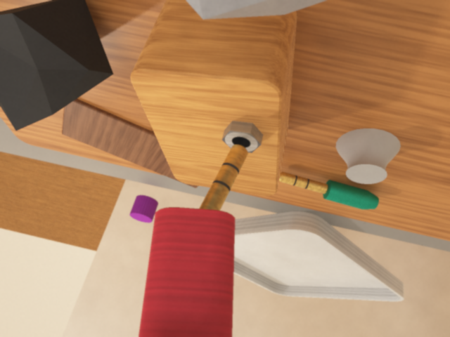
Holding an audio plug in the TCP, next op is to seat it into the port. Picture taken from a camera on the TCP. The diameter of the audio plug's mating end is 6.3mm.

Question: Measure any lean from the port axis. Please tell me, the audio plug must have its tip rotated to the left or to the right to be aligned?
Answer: To the left.
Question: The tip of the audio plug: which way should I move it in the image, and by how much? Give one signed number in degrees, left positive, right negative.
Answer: 12°
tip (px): [240, 148]
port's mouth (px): [241, 142]
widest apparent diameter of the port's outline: 19 px
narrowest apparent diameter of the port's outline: 11 px
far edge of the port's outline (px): [240, 147]
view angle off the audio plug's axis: 58°
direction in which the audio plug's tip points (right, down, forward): [0.41, -0.78, 0.47]
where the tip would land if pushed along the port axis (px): [242, 143]
